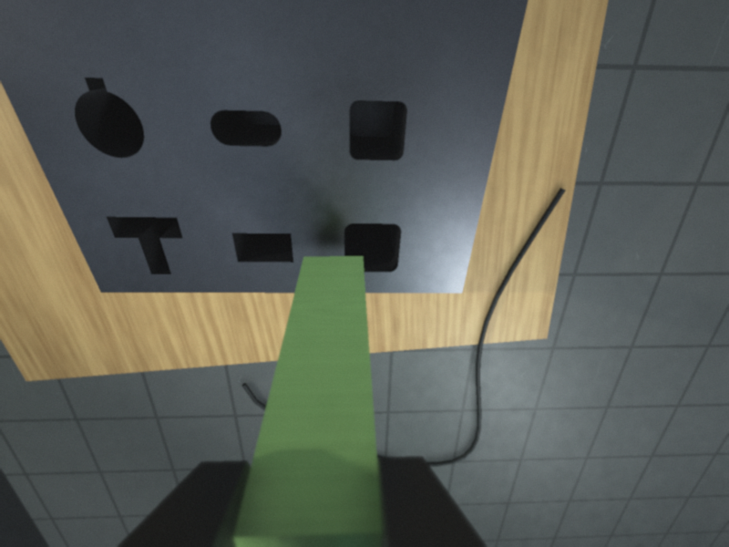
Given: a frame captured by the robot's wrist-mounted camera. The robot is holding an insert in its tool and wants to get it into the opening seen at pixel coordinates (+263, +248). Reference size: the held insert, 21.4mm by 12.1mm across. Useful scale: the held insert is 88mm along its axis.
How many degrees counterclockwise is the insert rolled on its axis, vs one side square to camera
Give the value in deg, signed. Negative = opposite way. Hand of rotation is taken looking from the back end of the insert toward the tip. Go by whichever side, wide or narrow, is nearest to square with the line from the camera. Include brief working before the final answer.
Across its tip, its midline runs from (304, 270) to (362, 270)
Square to the camera, that would run from (304, 268) to (362, 273)
So it's rolled about 6° counterclockwise
Answer: 6
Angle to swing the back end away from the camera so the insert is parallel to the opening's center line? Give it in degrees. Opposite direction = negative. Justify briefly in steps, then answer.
If it were straight, the insert would be seen about 33° from end-on
It's seen about 30° from end-on
Its back end leans 33 - 30 = 3° towards the camera, so its tip points away from the camera
Answer: 3
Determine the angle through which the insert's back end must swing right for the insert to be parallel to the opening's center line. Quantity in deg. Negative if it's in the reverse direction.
1
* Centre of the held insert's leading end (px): (333, 270)
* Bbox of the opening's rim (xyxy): [231, 233, 293, 262]
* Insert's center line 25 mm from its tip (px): (330, 310)
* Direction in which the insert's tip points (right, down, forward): [-0.04, -0.50, 0.87]
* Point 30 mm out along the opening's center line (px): (244, 293)
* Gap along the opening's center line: 12.2 mm
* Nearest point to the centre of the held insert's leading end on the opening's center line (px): (256, 264)
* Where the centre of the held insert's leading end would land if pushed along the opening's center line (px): (335, 254)
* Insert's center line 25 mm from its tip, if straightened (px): (331, 314)
